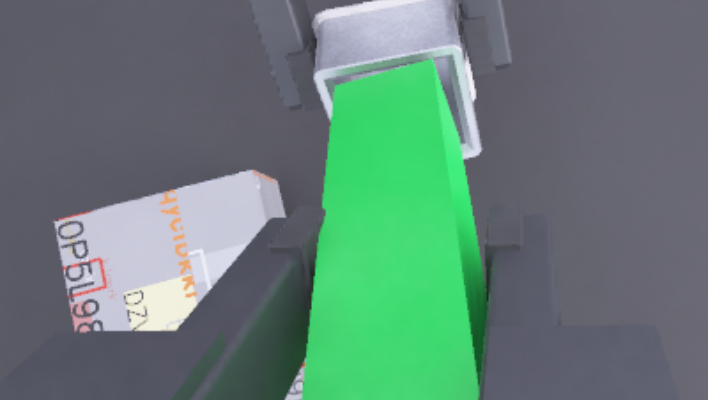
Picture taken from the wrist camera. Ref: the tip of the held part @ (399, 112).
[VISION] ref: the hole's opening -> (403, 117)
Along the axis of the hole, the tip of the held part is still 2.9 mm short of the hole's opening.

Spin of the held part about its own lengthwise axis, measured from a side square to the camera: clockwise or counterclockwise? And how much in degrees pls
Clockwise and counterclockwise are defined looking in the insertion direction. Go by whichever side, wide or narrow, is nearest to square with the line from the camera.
16° counterclockwise
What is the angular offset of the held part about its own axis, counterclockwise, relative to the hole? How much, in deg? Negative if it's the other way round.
5
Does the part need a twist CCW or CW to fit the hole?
It needs a 5° twist CW.
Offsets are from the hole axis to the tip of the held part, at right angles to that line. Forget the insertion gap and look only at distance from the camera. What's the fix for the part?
Move it away from the camera.
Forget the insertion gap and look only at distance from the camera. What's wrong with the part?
Too close to the camera.
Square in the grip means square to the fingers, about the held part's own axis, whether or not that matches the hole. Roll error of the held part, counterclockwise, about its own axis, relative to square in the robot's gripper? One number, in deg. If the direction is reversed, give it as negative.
11
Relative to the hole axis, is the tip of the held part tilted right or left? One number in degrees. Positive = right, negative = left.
1
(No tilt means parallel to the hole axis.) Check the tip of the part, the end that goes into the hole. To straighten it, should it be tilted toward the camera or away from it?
Toward the camera
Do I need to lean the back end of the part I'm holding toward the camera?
No.
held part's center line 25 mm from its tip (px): (403, 176)
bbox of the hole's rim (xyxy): [332, 61, 466, 168]
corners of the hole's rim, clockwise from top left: (332, 83), (447, 61), (466, 147), (364, 168)
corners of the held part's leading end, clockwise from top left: (334, 85), (432, 58), (459, 137), (370, 163)
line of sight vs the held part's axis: 31°
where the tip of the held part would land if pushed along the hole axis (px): (399, 105)
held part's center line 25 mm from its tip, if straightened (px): (405, 184)
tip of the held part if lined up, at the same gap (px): (404, 124)
